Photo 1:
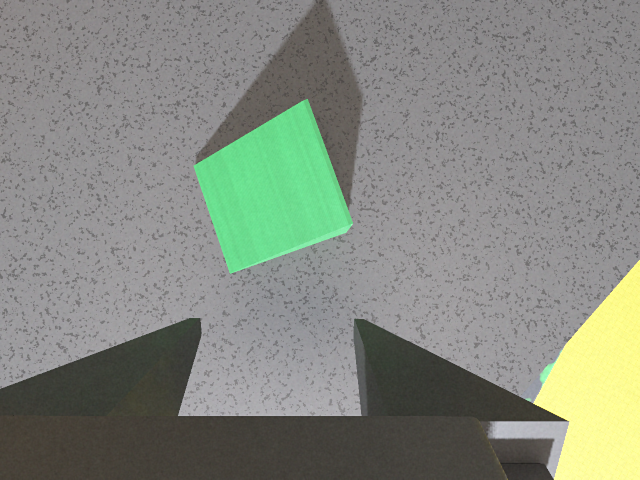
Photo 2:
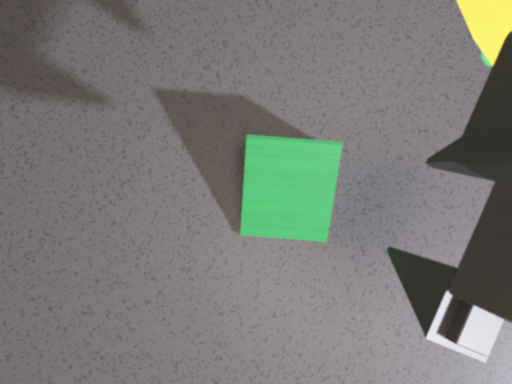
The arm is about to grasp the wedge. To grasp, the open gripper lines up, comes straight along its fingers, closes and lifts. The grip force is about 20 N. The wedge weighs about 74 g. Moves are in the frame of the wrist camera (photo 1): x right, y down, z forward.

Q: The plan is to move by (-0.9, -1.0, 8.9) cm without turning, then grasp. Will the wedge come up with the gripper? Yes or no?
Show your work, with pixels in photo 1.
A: Open fingertips: (233, 269) and (322, 269)
Their height above the table: 0.8 cm
Way in: clear.
The fingers overlap it by 0.1 cm from their tips.
They meet a corner or a slope.
That's too steep for friction to hold.
Answer: No

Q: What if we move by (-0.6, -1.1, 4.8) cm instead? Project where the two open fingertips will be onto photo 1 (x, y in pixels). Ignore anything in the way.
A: (220, 275) and (330, 276)

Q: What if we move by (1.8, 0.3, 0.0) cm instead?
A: (260, 336) and (413, 336)
